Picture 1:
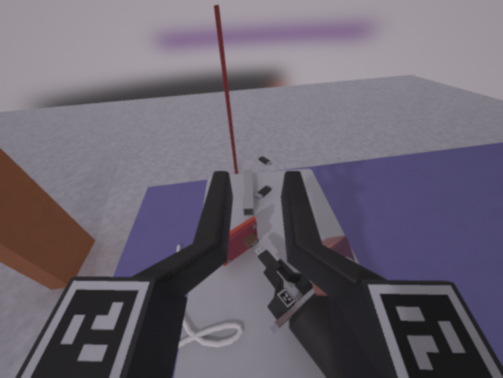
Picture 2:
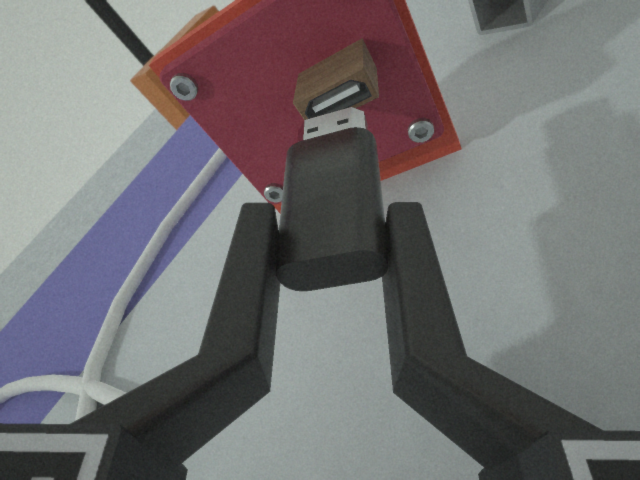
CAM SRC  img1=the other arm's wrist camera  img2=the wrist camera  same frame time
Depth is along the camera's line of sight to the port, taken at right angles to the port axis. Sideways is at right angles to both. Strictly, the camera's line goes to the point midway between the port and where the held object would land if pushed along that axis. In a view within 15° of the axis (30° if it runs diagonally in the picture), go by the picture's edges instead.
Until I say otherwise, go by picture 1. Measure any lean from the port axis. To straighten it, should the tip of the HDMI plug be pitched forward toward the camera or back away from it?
The tip should be pitched back away from the camera.
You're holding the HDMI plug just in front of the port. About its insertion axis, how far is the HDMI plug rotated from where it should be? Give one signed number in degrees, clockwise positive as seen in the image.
+12°
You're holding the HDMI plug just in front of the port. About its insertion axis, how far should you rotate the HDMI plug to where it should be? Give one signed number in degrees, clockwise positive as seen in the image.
-12°
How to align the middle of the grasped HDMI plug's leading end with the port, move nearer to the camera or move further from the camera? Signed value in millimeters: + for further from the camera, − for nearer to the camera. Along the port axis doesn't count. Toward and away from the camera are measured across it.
0.6
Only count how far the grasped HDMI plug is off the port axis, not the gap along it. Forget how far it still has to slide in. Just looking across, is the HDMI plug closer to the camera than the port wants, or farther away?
closer
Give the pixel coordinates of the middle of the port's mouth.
(254, 244)
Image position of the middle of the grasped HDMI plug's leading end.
(258, 248)
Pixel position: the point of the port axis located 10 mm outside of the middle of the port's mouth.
(258, 249)
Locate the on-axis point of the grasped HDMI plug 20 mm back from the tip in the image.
(267, 259)
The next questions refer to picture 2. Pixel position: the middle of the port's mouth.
(335, 101)
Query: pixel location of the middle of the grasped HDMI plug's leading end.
(331, 122)
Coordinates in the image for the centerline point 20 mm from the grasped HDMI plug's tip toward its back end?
(331, 191)
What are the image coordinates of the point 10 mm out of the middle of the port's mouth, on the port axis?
(333, 126)
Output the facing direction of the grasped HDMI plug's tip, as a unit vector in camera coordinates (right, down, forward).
[0.02, -0.79, 0.62]
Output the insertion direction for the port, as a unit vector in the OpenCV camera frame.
[0.06, -0.74, 0.67]
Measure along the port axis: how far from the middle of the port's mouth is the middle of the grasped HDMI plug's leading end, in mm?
8.9 mm
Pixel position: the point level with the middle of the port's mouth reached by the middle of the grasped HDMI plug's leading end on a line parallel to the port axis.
(332, 99)
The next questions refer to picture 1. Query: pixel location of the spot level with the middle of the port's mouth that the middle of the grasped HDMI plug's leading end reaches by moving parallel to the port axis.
(253, 244)
